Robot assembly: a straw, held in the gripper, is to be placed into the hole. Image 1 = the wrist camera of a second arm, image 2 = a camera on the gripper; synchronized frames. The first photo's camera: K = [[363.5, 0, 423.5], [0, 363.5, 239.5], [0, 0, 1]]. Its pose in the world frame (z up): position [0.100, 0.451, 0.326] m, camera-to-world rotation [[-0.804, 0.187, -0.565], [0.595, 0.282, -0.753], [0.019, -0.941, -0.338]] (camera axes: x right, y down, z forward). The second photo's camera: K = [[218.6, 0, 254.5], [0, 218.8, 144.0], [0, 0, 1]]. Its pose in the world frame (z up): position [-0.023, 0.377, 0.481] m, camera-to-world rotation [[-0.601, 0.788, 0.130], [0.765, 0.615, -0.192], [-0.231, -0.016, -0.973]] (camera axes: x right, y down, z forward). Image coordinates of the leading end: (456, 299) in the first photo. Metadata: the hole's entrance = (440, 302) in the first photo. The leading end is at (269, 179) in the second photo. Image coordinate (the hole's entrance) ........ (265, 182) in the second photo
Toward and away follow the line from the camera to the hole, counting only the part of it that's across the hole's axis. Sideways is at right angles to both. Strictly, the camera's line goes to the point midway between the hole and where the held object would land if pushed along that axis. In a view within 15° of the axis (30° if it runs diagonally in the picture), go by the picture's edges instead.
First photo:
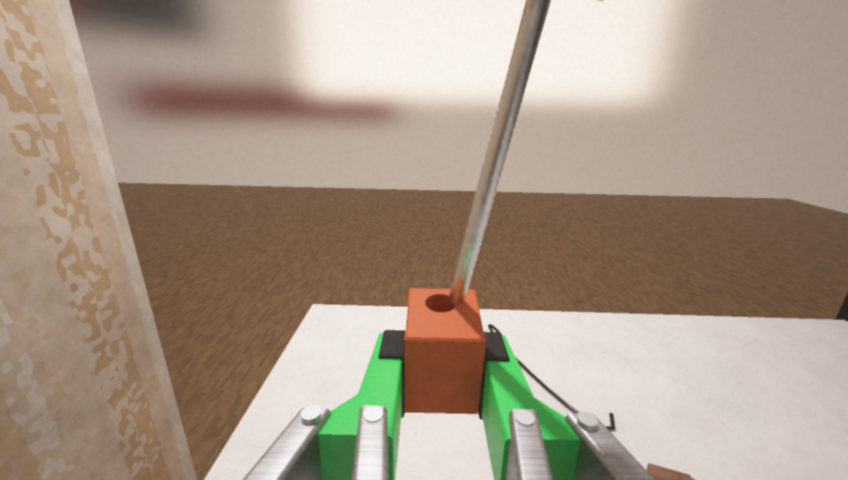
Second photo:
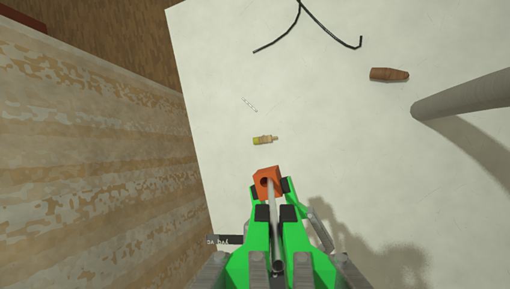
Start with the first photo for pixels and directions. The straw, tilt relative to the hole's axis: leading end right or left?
Left
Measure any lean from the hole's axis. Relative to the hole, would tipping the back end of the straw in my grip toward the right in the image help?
No
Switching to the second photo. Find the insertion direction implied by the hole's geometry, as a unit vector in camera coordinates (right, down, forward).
[0.21, -0.09, 0.97]
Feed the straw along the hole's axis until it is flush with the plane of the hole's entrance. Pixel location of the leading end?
(269, 179)
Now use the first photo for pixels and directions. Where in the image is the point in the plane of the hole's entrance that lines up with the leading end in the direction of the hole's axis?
(456, 300)
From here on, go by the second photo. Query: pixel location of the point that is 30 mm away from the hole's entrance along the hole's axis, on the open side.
(259, 190)
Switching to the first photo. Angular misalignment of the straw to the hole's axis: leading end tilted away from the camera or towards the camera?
Away
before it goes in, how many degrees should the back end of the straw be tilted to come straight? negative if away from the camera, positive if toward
-4°
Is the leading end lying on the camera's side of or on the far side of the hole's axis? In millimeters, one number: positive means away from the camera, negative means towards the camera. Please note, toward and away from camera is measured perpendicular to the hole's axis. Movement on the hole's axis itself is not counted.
2.0
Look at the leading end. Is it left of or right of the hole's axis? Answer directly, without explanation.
Right
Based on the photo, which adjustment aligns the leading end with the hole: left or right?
Left
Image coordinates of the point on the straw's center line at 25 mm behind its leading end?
(473, 237)
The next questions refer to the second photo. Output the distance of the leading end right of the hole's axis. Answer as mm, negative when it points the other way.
2.7
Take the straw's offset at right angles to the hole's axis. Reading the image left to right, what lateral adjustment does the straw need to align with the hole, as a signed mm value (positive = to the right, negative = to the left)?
-2.7 mm
